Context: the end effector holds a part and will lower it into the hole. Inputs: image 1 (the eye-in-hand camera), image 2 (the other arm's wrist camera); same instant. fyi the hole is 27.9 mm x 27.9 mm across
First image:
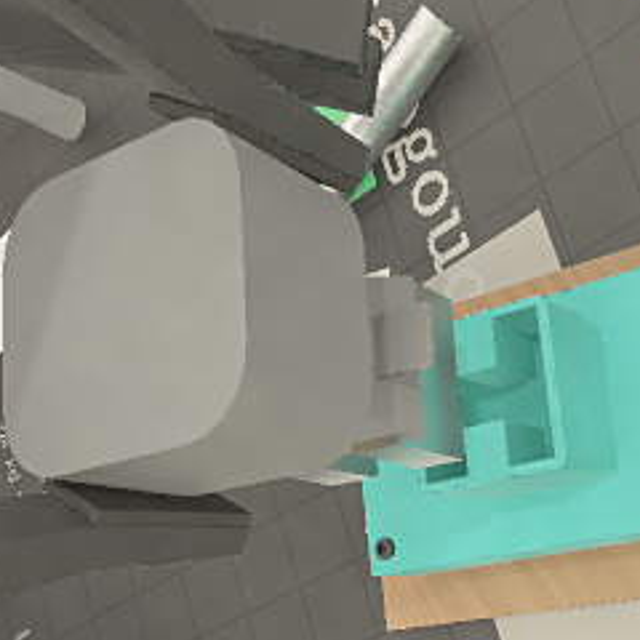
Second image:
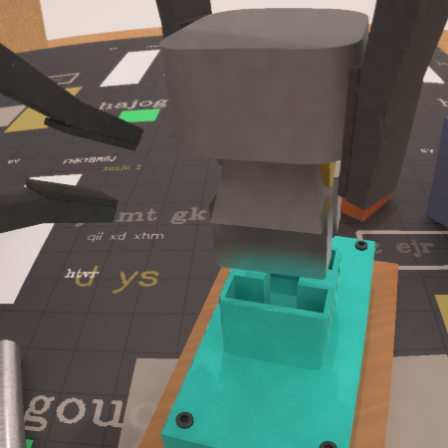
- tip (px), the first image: (394, 396)
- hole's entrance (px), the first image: (479, 397)
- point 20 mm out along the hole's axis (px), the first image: (415, 379)
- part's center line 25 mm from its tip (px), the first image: (294, 363)
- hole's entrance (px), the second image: (283, 272)
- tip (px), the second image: (282, 242)
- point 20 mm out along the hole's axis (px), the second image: (284, 216)
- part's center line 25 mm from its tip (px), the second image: (279, 156)
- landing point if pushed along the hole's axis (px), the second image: (281, 288)
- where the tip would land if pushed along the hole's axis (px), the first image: (449, 409)
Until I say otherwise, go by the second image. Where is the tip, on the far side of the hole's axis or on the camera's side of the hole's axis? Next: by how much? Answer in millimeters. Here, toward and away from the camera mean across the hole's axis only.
7.0 mm to the camera's side
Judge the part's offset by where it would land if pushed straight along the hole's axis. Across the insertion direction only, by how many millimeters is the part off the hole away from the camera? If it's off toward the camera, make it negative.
-7.0 mm
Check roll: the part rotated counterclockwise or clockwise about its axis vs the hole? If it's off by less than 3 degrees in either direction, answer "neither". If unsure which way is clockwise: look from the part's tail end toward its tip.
neither
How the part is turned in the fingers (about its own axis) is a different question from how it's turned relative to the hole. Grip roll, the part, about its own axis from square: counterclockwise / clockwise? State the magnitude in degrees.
31 degrees counterclockwise
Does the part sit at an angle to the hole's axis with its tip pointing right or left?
right
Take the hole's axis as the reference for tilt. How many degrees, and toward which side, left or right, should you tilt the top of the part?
3 degrees, right
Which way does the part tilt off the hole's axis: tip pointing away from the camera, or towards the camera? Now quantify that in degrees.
1 degree towards
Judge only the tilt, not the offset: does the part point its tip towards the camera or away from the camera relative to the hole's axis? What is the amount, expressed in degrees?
1 degree towards
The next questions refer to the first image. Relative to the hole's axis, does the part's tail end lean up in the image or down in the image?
up
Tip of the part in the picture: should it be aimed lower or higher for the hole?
higher
